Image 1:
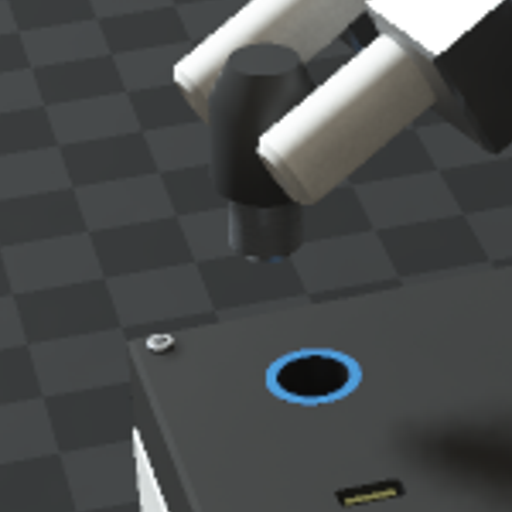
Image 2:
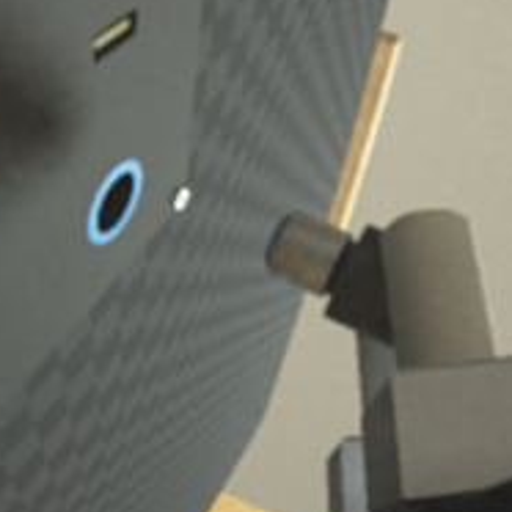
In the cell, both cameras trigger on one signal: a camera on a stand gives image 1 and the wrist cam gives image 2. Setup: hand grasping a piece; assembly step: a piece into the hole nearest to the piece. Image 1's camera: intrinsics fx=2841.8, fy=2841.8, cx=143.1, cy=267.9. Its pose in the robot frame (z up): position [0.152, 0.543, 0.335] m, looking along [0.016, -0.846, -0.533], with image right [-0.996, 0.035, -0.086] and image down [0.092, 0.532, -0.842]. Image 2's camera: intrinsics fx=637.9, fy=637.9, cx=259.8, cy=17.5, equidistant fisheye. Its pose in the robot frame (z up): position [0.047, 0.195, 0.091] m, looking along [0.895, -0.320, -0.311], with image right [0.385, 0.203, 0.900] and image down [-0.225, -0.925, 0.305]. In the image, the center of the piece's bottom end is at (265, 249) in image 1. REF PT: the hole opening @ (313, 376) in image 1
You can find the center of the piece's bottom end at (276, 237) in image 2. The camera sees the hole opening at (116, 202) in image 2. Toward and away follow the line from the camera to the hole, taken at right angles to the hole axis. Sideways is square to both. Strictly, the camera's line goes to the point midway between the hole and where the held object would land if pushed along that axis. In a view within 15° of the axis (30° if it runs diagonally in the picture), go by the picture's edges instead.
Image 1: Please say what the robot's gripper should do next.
Tilt the piece's tail end 3° left, pivoting on its leading end. Shift the piece 6.8 mm right and 3.1 mm to the far side. Then push it straight in.
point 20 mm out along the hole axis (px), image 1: (307, 283)
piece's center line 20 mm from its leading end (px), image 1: (264, 148)
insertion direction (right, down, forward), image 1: [0.09, 0.84, 0.53]
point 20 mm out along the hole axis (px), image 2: (209, 247)
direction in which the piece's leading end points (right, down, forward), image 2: [-0.87, -0.34, 0.35]
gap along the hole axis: 29.6 mm
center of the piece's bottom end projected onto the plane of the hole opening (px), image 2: (137, 175)
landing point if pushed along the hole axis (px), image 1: (276, 388)
